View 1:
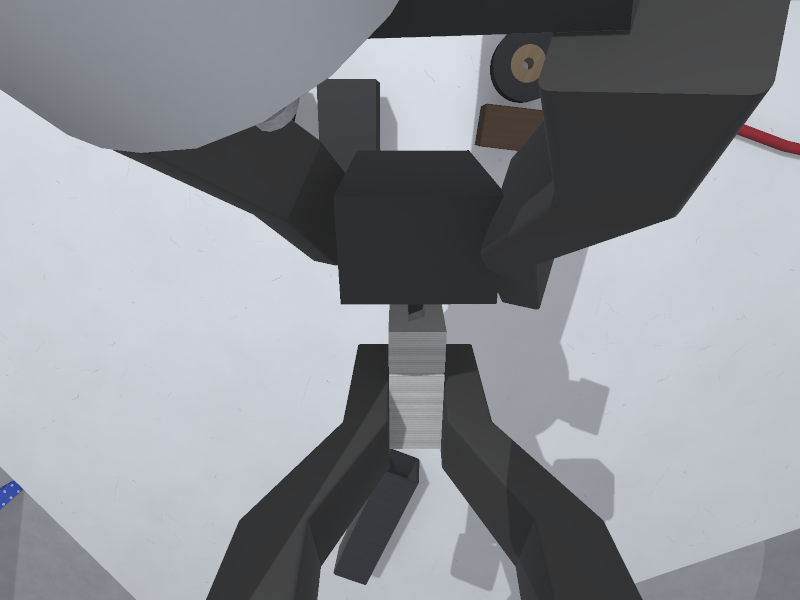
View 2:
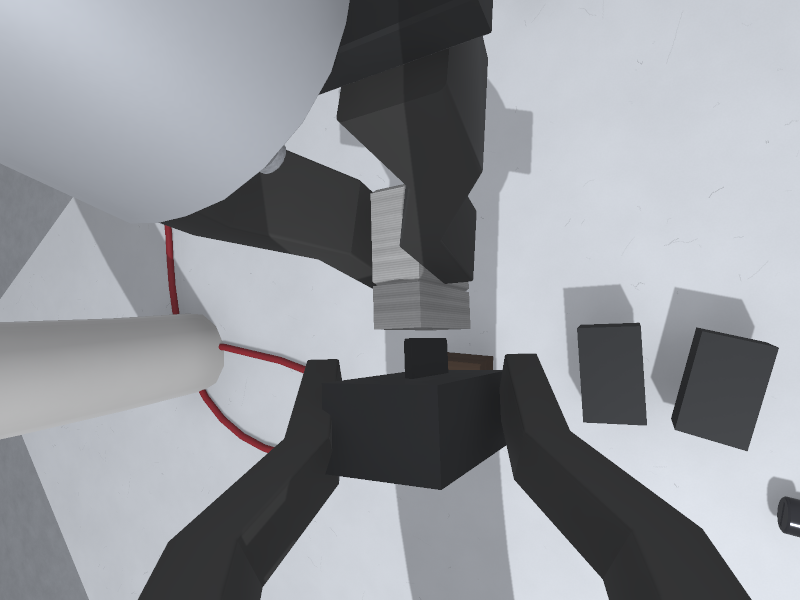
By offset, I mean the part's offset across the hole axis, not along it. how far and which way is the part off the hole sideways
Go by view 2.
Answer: 0.6 mm left
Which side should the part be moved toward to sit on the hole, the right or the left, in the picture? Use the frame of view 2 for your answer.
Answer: right
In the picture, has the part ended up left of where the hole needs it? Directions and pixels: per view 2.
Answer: Yes
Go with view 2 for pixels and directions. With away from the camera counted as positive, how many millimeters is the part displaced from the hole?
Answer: -2.2 mm
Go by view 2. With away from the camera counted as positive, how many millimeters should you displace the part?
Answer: 2.2 mm
